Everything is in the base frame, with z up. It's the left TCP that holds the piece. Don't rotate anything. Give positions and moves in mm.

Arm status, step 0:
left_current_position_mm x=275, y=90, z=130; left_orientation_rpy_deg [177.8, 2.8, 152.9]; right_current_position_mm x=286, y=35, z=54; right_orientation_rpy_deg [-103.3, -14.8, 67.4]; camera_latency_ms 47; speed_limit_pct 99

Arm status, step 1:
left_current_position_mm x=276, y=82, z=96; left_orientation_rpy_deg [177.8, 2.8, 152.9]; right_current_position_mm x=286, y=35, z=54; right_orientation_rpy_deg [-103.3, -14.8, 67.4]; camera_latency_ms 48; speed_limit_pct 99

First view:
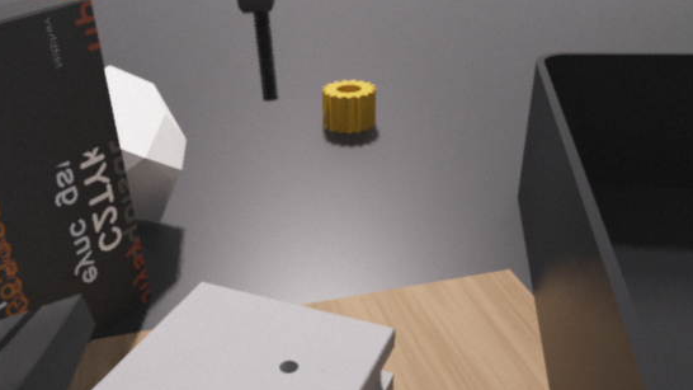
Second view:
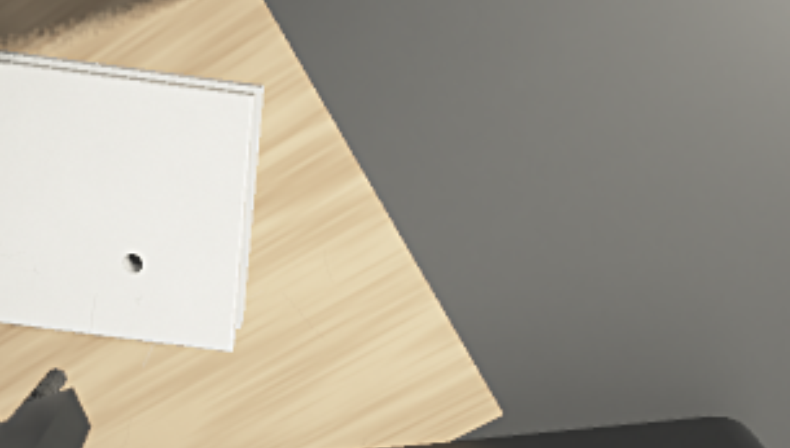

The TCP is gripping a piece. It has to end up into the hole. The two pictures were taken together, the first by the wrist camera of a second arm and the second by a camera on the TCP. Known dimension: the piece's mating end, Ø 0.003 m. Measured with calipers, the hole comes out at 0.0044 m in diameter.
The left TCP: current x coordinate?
276
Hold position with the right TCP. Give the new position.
x=286, y=35, z=54
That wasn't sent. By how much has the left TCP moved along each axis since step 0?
x=1, y=-8, z=-34
